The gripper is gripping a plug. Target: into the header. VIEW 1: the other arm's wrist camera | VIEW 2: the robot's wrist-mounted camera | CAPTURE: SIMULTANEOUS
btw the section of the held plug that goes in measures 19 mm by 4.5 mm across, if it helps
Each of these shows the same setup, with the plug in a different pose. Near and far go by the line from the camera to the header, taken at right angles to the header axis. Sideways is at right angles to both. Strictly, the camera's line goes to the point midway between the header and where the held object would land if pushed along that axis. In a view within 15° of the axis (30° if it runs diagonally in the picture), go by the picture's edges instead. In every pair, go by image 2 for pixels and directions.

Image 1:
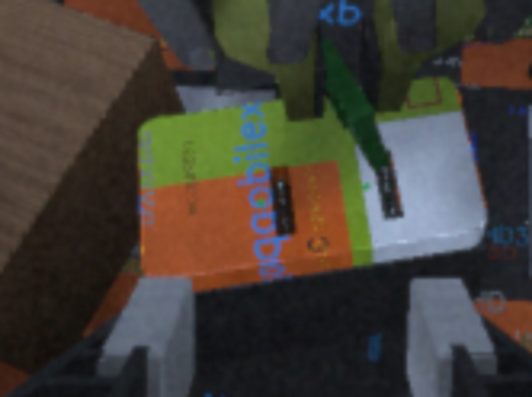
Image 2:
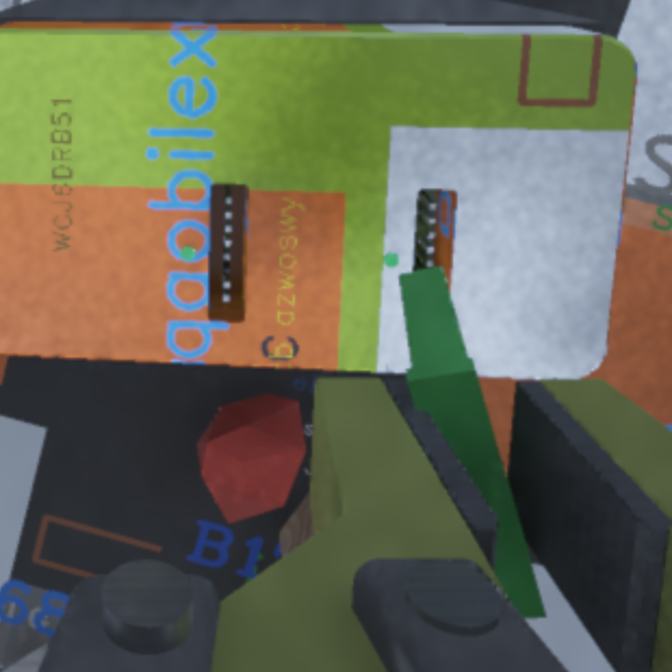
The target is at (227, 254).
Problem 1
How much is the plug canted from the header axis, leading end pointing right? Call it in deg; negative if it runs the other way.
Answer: 9
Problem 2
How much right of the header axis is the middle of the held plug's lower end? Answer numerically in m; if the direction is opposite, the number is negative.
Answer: 0.020
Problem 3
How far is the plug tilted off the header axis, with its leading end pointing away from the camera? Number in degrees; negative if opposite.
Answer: 3
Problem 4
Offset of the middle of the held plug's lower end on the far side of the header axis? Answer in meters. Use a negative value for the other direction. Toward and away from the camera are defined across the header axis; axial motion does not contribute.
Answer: 0.007
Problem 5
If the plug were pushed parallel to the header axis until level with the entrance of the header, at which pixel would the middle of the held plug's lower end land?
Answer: (390, 261)

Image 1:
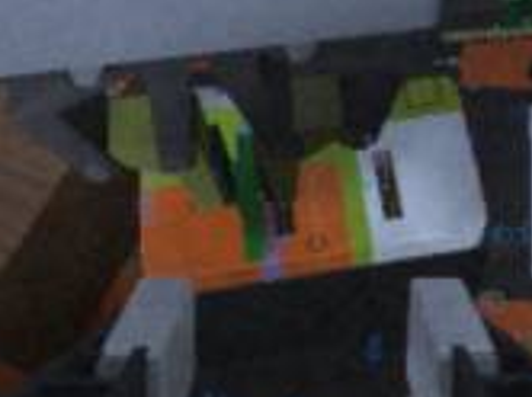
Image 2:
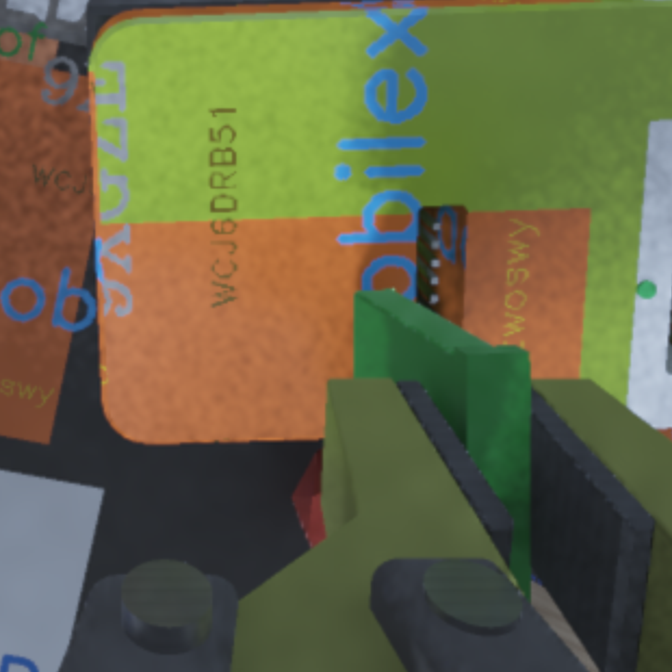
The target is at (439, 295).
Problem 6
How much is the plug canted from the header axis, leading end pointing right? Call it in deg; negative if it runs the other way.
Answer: -10
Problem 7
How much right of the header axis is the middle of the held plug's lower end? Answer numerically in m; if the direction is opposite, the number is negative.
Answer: -0.011
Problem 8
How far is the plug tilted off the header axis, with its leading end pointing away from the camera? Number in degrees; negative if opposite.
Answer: 5
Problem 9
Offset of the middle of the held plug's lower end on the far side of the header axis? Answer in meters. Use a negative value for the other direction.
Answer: 0.002
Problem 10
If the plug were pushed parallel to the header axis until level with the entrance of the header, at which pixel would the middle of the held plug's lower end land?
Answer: (366, 368)

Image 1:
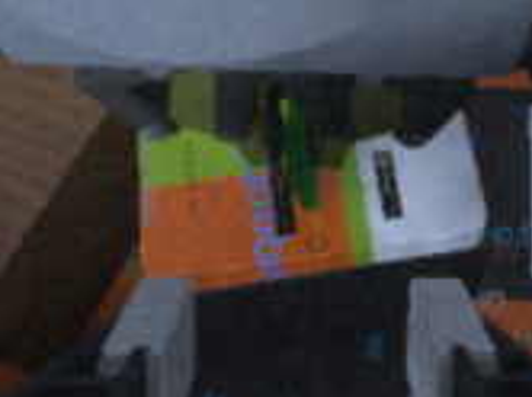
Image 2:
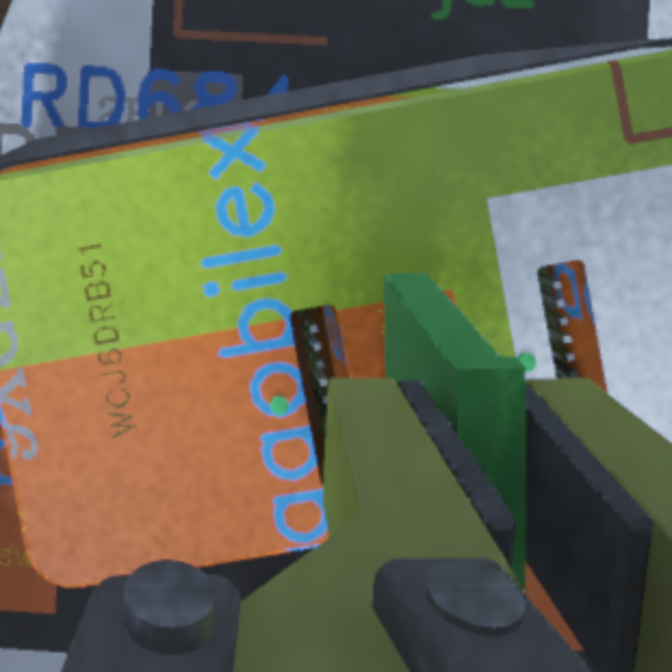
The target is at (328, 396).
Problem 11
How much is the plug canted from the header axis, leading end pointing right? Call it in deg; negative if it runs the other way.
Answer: 2
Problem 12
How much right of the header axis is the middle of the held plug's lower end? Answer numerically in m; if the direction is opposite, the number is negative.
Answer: 0.007
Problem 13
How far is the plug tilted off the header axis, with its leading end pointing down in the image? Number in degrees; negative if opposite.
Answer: -6
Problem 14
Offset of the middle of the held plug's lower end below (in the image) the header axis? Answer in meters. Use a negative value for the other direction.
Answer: -0.005
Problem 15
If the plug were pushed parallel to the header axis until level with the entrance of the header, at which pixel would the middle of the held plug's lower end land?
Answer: (395, 349)

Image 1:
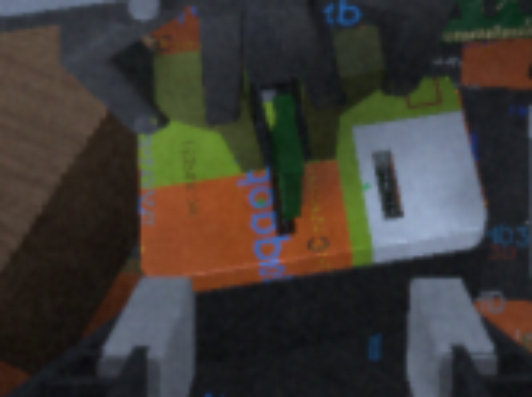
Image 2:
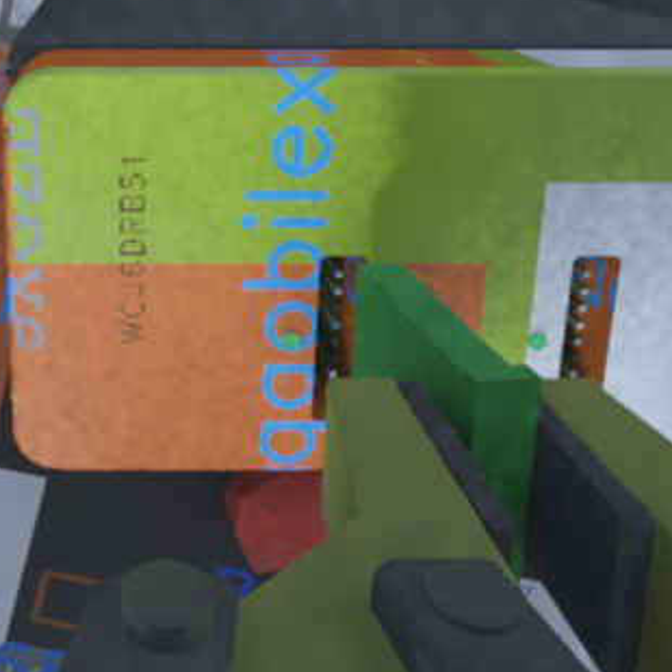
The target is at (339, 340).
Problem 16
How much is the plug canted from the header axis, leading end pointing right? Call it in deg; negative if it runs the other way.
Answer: -6
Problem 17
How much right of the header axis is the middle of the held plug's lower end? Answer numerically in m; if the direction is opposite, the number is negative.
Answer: 0.003
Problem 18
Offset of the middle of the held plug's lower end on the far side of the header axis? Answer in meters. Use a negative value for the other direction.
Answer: 0.000
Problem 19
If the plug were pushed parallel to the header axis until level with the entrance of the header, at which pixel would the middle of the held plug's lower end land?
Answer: (360, 326)
